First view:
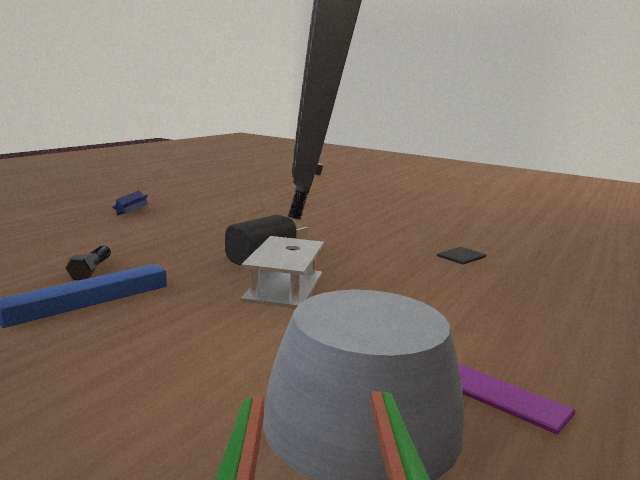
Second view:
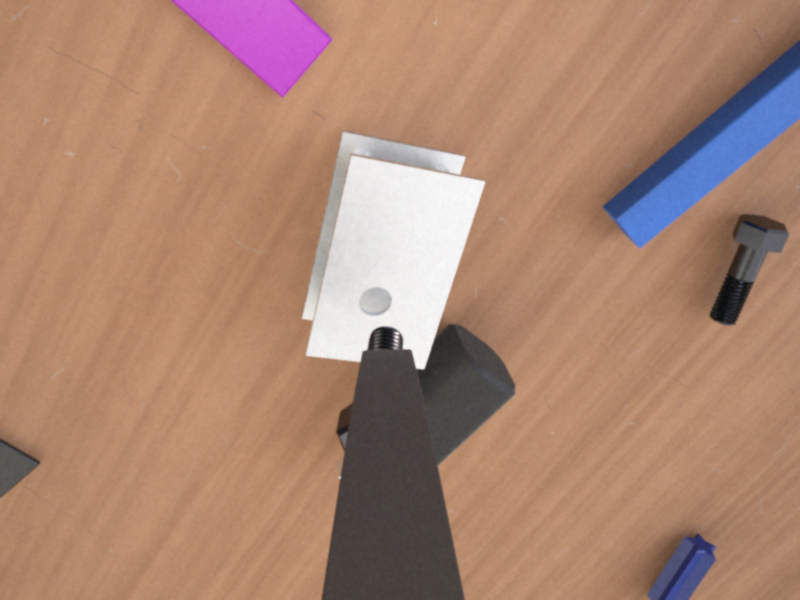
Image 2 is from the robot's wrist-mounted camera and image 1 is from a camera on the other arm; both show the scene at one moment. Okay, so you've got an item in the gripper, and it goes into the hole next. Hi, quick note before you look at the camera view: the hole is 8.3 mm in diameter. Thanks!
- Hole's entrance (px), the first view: [292, 248]
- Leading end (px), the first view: [294, 217]
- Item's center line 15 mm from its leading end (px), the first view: [301, 191]
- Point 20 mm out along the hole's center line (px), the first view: [294, 212]
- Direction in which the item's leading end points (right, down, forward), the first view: [-0.28, 0.94, 0.17]
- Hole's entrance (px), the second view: [375, 301]
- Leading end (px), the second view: [386, 338]
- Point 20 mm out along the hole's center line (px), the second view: [388, 346]
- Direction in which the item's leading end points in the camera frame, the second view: [0.07, -0.58, 0.81]
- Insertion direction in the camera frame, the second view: [-0.17, -0.50, 0.85]
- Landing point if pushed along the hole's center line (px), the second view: [375, 301]
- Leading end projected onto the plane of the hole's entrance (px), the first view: [292, 248]
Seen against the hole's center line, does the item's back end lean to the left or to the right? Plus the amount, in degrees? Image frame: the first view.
Right, 13.5 degrees
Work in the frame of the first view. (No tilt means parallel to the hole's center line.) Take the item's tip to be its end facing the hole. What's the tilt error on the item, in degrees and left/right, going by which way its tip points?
13.5° left
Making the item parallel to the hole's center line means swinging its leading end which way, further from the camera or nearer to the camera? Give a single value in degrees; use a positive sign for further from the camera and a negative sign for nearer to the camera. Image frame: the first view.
5.8
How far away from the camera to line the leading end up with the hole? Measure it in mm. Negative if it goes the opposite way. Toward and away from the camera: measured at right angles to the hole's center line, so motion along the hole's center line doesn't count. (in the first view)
0.1
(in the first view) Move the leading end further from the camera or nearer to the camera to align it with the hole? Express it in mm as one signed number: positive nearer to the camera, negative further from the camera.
-0.1
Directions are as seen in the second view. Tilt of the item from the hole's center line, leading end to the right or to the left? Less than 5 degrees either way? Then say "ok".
Right
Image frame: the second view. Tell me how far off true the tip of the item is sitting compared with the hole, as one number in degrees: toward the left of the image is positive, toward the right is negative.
-14.5°
